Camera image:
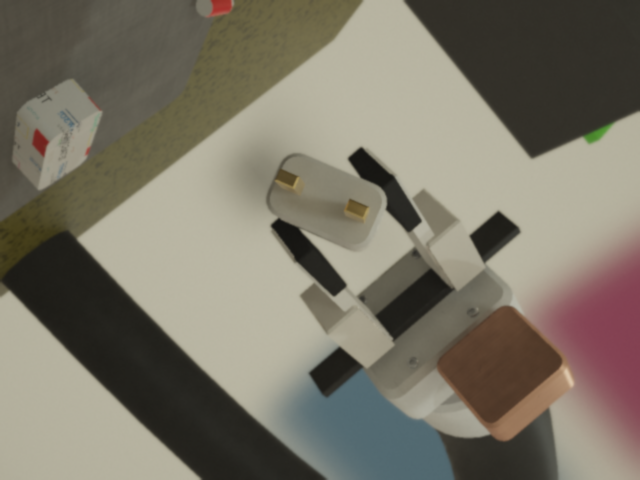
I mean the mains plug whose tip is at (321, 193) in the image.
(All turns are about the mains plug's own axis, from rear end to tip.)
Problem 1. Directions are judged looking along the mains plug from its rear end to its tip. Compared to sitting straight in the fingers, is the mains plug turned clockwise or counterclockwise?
Clockwise
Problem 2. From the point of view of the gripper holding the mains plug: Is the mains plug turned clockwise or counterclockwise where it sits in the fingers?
Clockwise
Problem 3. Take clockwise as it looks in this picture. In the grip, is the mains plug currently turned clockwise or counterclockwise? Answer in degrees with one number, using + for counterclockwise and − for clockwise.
+25
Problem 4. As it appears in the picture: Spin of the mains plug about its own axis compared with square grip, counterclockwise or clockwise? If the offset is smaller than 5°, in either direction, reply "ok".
Counterclockwise
